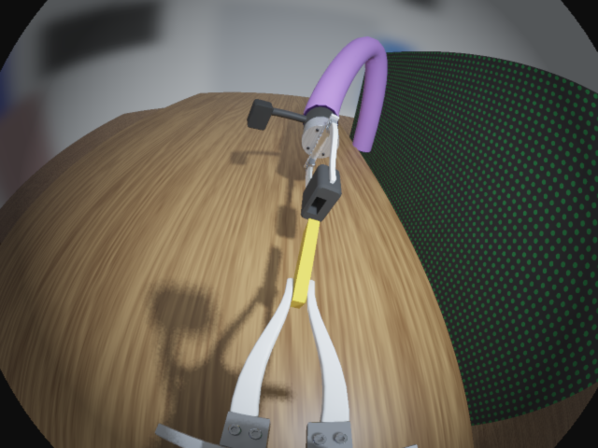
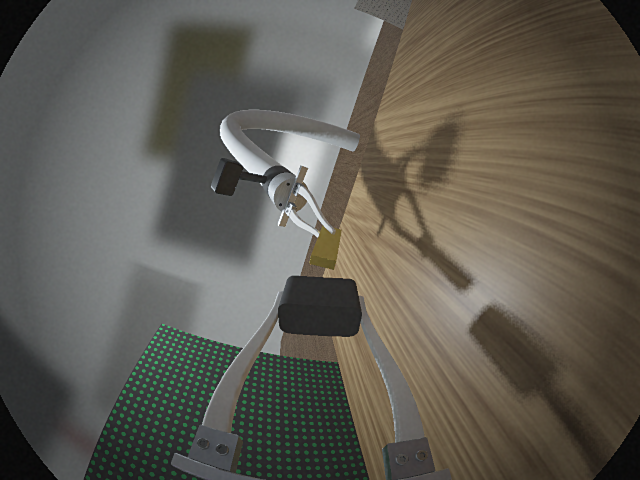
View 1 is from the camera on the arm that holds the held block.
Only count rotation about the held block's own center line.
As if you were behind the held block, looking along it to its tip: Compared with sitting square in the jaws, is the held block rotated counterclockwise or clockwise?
clockwise
